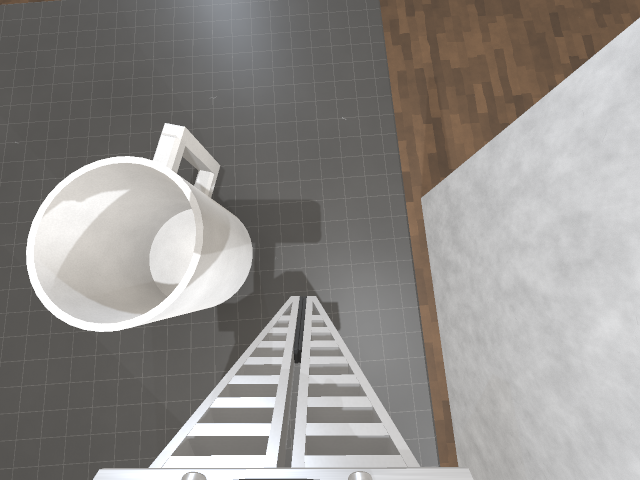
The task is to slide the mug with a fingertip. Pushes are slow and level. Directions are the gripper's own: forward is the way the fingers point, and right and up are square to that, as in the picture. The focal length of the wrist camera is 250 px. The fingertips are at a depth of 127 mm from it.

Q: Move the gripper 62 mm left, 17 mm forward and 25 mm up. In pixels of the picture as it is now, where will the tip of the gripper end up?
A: [185, 244]

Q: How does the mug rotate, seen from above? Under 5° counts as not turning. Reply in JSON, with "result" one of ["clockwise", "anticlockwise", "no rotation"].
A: {"result": "no rotation"}
